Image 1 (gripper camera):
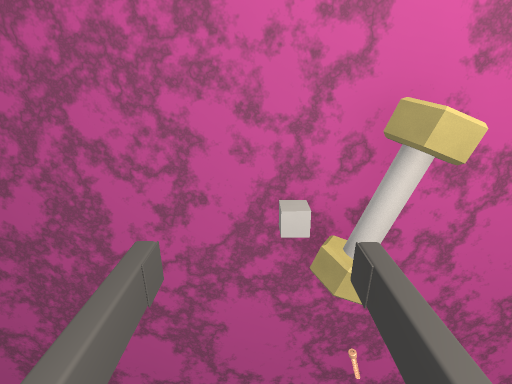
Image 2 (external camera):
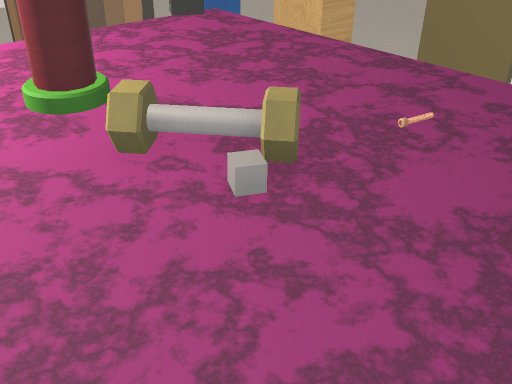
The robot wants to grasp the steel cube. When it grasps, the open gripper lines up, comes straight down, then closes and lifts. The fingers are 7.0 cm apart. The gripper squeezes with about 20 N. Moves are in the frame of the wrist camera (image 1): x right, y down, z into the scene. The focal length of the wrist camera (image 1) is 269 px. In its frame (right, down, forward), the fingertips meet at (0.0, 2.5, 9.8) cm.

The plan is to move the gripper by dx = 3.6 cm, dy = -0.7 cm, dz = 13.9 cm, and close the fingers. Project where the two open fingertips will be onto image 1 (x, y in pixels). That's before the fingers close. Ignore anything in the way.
(257, 212) and (337, 212)

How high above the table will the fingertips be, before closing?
1.7 cm

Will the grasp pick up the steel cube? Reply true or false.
true

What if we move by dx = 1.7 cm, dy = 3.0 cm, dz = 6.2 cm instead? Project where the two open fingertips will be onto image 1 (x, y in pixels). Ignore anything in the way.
(225, 283) and (343, 284)
